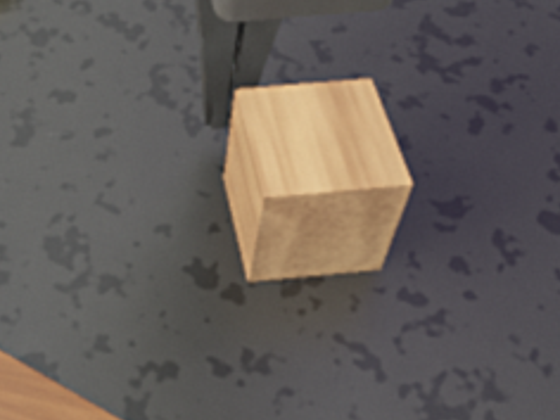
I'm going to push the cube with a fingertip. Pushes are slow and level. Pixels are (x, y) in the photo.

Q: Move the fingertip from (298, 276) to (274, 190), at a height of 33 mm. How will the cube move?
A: It slides, and turns clockwise by about 15° (seen from above).
